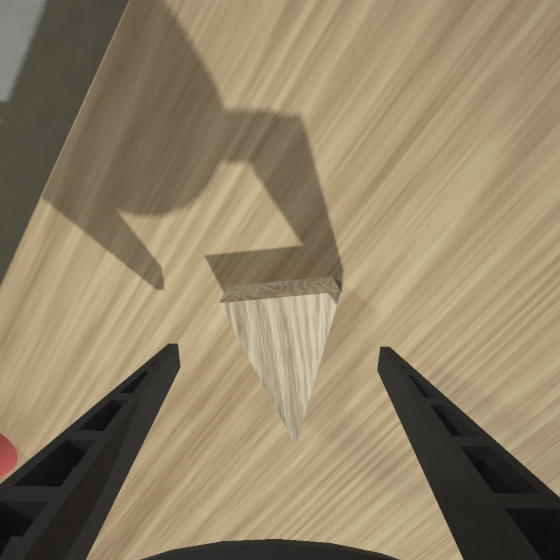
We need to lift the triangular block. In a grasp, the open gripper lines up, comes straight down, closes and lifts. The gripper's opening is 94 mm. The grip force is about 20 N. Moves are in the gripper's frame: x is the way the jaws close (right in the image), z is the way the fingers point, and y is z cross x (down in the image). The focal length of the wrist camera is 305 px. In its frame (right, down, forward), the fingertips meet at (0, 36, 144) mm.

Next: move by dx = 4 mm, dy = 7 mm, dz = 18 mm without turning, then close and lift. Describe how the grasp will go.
It's held firmly, and lifts cleanly.

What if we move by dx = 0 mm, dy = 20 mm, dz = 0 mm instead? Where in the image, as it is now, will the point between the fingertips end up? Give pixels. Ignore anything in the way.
(278, 392)

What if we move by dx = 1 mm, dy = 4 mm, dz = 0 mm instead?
(279, 364)
